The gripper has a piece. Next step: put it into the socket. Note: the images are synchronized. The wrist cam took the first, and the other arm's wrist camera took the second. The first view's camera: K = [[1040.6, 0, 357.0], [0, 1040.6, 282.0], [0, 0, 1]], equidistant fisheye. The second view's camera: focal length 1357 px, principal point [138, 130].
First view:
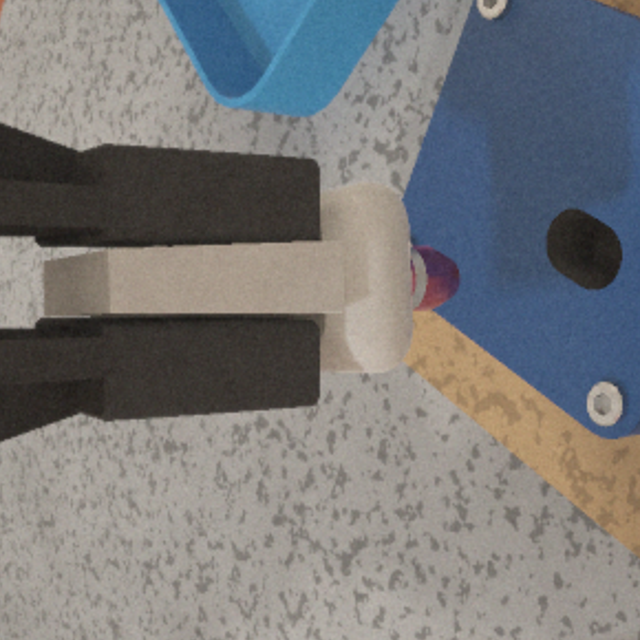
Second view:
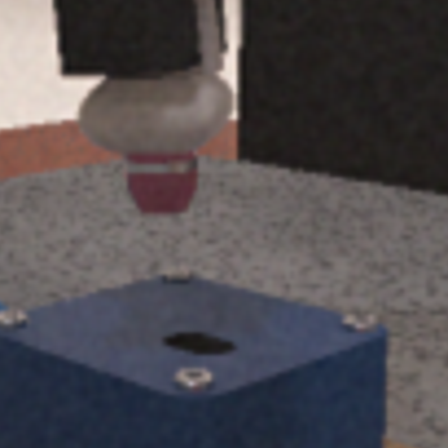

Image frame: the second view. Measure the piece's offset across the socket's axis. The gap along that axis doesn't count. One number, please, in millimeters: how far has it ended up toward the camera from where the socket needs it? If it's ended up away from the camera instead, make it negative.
+3.0 mm
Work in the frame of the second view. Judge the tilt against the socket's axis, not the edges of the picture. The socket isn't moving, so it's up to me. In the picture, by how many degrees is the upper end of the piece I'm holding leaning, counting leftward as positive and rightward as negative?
3°
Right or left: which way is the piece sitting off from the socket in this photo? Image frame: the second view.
left
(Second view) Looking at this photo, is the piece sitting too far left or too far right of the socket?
It's sitting too far left.
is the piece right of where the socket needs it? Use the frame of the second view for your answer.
no
